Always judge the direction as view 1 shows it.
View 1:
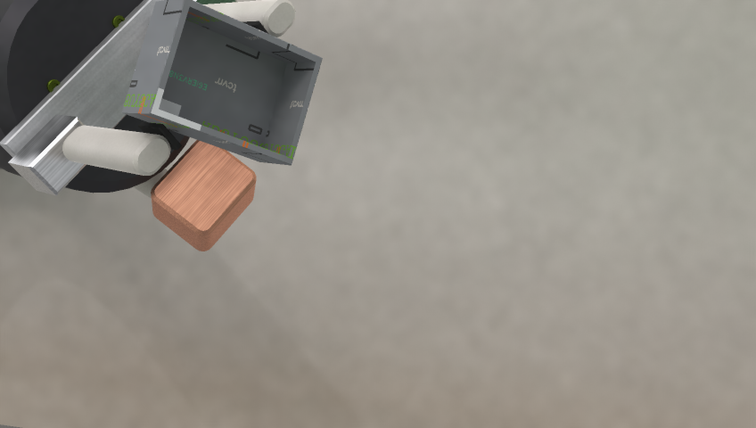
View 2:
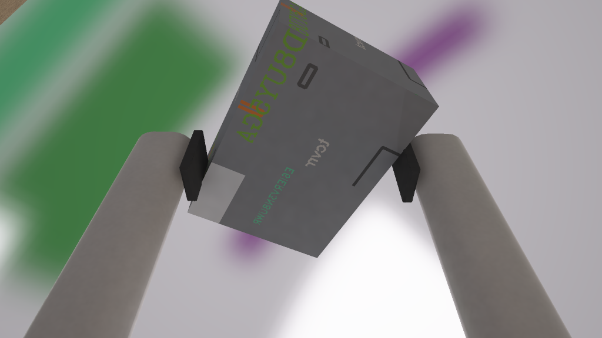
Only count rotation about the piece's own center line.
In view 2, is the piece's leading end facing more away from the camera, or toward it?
away
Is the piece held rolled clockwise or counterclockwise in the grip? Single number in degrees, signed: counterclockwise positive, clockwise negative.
+27.4
